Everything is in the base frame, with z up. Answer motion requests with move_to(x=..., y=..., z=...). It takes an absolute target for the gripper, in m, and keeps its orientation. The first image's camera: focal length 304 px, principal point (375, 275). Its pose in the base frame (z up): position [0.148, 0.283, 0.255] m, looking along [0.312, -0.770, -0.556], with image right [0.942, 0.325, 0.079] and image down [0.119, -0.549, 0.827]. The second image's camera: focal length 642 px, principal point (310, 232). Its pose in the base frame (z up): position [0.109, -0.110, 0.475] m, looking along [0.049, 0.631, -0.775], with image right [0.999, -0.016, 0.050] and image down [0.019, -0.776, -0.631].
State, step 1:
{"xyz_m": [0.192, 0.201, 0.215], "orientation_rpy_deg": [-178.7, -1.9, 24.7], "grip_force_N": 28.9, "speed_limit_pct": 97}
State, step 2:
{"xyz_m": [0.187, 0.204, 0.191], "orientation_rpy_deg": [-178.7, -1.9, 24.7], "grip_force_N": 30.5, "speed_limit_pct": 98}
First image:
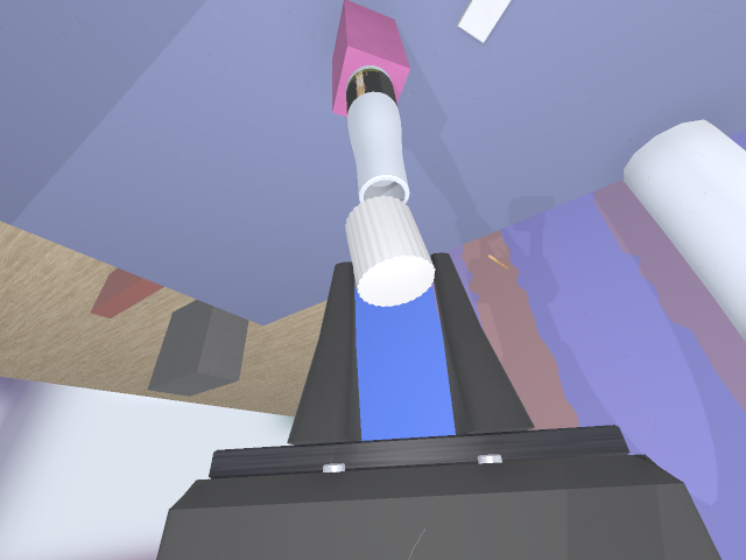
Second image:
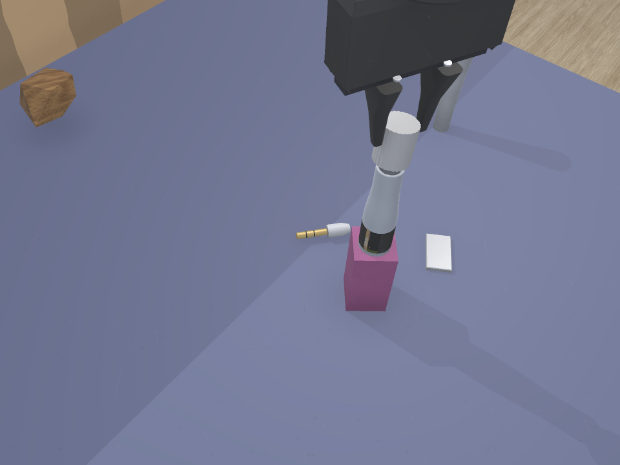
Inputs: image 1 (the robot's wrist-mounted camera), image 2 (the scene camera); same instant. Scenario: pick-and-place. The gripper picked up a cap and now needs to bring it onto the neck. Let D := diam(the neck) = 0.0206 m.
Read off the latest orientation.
[-178.7, -1.9, 24.7]
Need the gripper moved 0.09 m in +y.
move_to(x=0.187, y=0.294, z=0.191)
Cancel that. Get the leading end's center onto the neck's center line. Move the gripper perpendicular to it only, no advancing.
move_to(x=0.189, y=0.208, z=0.191)
